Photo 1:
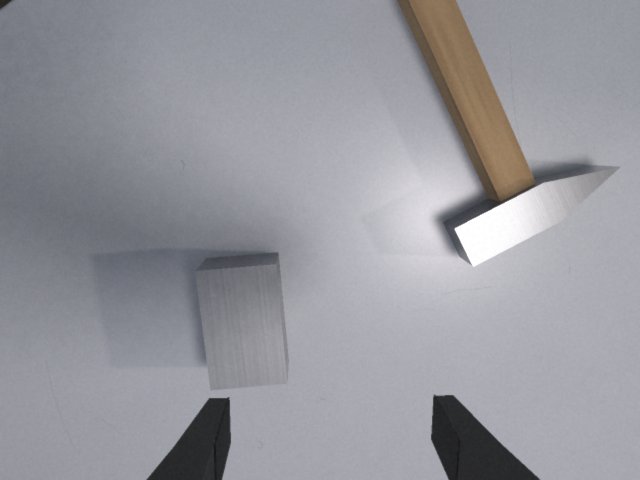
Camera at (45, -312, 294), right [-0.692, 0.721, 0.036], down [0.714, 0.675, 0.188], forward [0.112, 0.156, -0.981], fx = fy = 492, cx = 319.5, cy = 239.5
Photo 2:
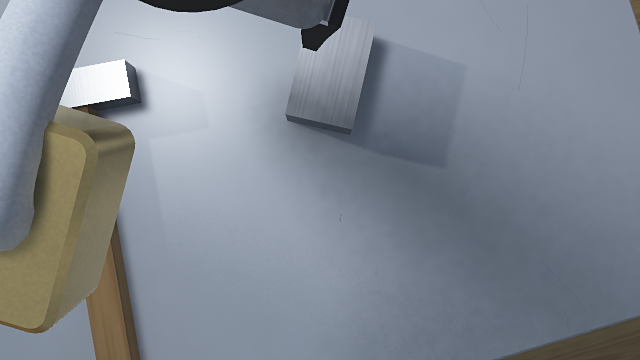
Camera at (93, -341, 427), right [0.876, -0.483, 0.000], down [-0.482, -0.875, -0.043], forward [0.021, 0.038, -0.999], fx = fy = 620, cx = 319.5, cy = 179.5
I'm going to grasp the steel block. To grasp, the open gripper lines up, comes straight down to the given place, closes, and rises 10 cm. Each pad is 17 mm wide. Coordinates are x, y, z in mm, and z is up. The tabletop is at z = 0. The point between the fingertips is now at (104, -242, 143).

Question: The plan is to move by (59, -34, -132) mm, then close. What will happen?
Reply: A finger hits the steel block on the way in.

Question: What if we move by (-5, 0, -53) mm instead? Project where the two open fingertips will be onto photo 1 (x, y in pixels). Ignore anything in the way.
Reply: (255, 346) and (408, 344)

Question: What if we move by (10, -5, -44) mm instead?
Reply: (220, 370) and (380, 368)

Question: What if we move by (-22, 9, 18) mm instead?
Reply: (294, 420) and (520, 417)

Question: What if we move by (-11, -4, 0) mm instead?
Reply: (244, 389) and (448, 387)
